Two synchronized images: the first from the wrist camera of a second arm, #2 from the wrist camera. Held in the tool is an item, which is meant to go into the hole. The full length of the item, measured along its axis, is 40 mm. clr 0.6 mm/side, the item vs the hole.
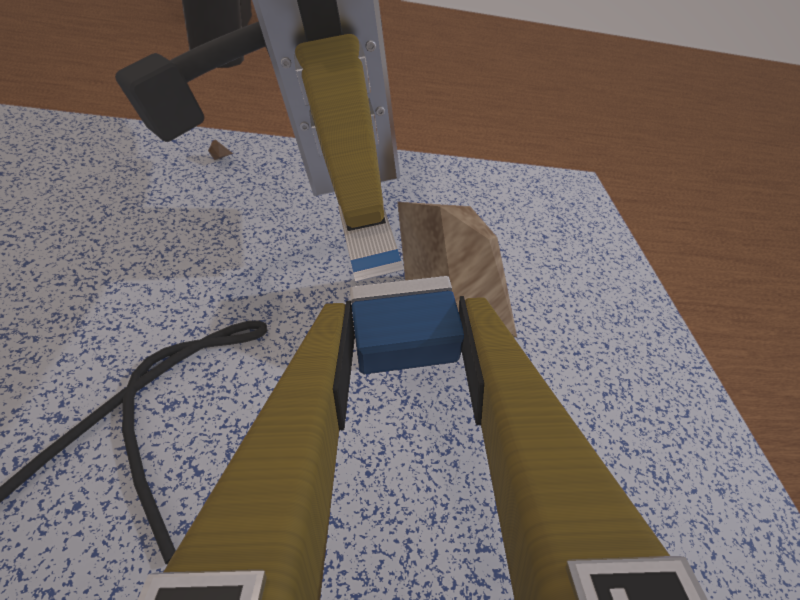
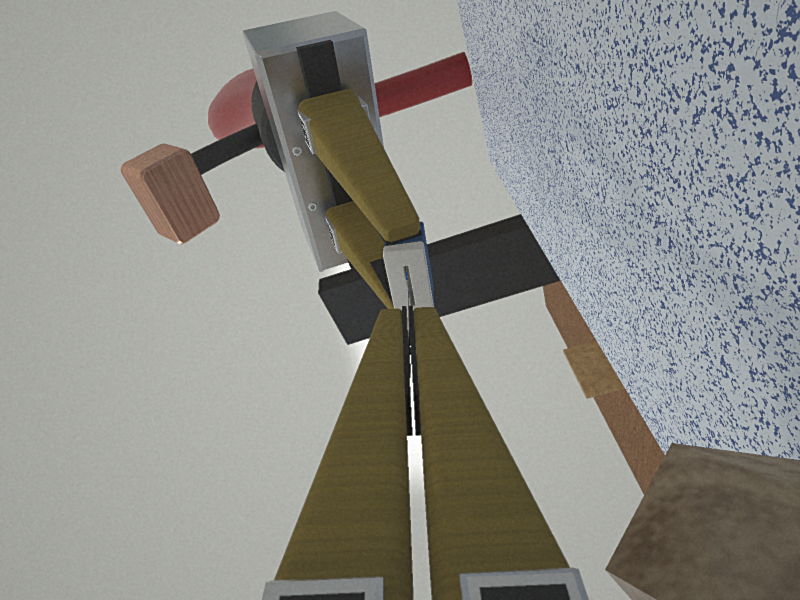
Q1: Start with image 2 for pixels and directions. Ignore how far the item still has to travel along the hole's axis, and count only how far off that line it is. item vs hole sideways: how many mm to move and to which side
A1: 0.7 mm, right
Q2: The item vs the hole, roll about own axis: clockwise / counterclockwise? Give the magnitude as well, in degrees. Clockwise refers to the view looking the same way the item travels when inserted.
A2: clockwise, 7°
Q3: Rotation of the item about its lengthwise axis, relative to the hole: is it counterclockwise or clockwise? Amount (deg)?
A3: clockwise, 7°
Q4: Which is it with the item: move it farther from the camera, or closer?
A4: Move it farther from the camera, 5.2 mm.
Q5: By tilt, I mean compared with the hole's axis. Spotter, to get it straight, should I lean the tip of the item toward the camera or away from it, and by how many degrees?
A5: Toward the camera, 4°
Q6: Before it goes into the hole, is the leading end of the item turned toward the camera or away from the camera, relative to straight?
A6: away
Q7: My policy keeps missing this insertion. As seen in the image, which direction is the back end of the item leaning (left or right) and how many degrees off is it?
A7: Right, 2 degrees
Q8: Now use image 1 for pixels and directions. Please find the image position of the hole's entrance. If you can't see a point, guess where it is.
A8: (399,294)
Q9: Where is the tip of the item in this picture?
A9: (379,275)
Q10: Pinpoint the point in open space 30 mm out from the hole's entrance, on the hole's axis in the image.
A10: (386,229)
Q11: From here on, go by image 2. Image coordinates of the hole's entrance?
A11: (409,286)
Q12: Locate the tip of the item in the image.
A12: (407,288)
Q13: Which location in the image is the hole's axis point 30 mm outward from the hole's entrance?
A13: (407,335)
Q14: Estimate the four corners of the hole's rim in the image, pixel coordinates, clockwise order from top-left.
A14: (403,266), (408,265), (415,305), (410,306)
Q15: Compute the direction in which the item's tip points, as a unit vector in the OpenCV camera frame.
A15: [0.00, -0.50, 0.87]
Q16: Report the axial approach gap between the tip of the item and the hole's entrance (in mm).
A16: 9.2 mm
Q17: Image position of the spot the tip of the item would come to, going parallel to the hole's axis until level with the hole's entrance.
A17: (408,275)
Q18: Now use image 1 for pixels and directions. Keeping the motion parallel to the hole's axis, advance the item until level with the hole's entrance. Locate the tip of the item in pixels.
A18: (383,297)
